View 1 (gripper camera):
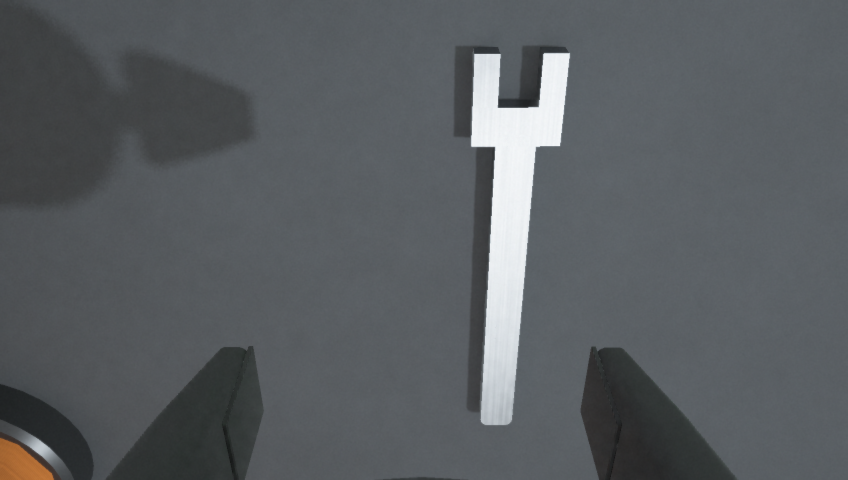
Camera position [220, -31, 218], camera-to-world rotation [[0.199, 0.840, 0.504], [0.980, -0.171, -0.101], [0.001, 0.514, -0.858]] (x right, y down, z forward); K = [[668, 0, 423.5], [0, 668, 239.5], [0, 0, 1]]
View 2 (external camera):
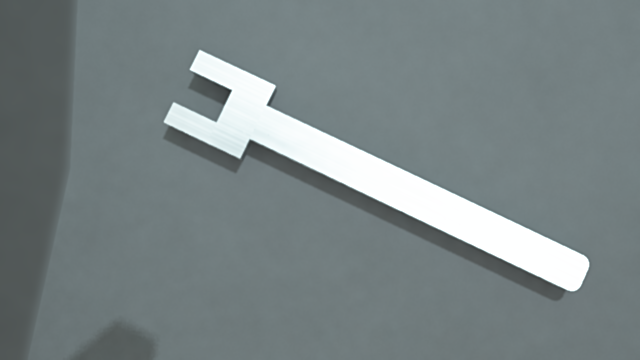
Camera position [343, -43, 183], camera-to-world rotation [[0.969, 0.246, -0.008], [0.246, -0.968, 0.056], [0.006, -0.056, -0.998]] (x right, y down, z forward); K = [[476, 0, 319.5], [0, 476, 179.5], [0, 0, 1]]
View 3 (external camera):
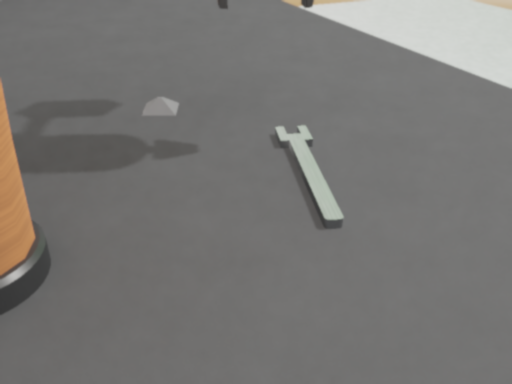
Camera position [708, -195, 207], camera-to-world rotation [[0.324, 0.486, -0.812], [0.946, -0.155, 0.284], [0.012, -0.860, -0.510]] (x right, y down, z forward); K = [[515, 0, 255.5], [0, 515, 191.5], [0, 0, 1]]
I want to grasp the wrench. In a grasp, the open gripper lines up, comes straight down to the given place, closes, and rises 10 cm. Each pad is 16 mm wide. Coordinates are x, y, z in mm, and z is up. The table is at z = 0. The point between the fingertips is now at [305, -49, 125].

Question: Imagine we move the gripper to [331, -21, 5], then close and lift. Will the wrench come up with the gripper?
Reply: Yes.

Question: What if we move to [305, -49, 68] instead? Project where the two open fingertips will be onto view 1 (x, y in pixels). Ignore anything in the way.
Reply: [305, 227] and [539, 227]

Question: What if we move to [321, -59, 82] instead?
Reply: [274, 314] and [513, 315]
